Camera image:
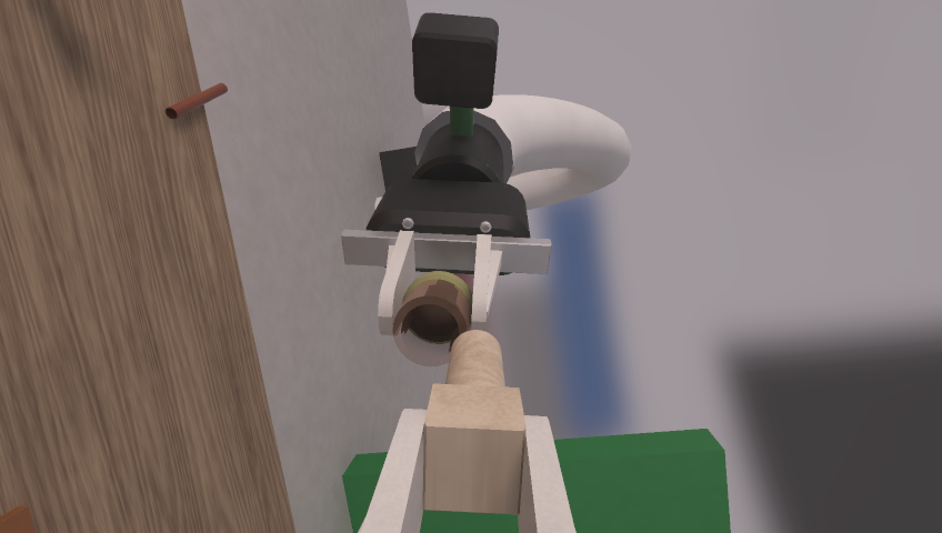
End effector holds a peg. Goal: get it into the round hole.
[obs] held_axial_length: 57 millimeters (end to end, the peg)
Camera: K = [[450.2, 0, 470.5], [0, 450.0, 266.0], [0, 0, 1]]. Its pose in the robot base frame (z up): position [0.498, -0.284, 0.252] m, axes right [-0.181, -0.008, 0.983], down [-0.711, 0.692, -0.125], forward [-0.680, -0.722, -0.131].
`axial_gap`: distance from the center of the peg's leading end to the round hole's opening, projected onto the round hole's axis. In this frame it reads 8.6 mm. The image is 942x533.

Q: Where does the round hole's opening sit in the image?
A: (430, 331)

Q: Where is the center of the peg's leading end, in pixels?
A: (475, 353)

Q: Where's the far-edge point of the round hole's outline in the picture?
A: (425, 358)

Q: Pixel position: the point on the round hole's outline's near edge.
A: (435, 304)

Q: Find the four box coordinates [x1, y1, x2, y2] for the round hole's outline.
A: [401, 304, 458, 358]

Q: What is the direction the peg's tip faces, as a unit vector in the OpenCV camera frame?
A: [0.02, -0.21, 0.98]

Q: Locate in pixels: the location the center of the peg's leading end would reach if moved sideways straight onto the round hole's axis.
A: (426, 341)

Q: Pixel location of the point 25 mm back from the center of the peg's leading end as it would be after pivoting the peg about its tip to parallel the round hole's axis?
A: (473, 392)

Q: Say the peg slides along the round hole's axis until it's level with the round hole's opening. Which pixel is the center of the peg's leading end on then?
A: (476, 343)

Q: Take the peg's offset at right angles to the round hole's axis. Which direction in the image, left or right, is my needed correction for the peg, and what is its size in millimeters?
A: Left, 16.1 mm

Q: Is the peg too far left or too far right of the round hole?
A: right

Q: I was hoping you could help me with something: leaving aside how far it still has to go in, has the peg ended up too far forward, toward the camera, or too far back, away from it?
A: back

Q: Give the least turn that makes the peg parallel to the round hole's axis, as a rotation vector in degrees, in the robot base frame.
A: [-1, 0, 0]

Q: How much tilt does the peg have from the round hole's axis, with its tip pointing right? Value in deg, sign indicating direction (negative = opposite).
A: -1

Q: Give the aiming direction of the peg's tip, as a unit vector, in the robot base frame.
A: [-0.52, -0.85, -0.08]

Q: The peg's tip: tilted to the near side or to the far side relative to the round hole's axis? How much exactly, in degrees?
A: 0°

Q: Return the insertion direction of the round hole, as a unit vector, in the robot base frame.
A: [-0.52, -0.85, -0.07]

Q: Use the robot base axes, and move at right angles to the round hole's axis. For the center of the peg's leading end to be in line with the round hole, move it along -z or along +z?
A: -z
